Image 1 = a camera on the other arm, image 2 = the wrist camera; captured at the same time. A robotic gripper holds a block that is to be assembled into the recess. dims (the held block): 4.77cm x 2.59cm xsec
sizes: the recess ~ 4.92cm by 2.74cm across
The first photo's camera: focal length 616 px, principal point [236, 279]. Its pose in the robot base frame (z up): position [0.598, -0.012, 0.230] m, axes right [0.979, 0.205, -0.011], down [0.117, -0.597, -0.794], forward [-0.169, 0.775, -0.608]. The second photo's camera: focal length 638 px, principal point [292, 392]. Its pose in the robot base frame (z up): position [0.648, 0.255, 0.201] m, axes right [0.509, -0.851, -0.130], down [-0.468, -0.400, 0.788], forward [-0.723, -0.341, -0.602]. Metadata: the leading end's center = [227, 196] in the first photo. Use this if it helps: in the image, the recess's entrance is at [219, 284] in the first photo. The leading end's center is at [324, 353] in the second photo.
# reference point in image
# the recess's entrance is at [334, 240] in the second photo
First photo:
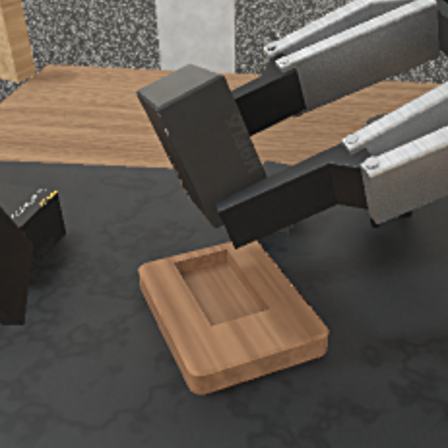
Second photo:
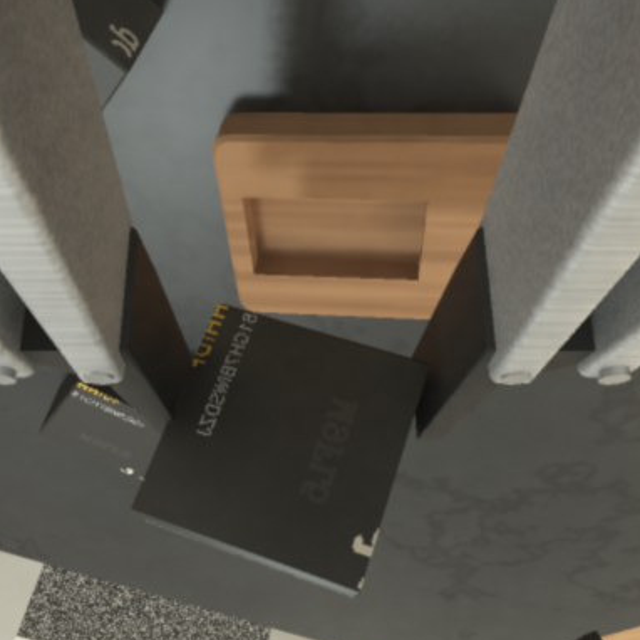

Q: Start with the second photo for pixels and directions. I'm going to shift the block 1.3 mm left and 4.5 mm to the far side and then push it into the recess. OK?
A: Not yet. Tilt the block's tail end 11 degrees right and 20 degrees to the near side, pivoting on its leading end. Turn it 3 degrees counterclockwise, as seen from its tail end. Then make that move, and slide it straight in.
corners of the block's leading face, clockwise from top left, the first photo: [189, 194], [237, 169], [272, 197], [217, 228]
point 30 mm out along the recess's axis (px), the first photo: [217, 228]
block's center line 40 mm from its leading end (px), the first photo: [185, 105]
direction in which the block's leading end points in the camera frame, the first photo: [0.39, 0.79, 0.48]
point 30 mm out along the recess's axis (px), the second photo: [323, 317]
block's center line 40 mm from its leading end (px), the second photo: [264, 518]
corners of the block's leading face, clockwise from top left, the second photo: [223, 303], [425, 362], [415, 398], [241, 346]
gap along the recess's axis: 45.6 mm
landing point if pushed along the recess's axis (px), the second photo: [340, 228]
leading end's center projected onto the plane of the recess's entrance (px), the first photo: [229, 284]
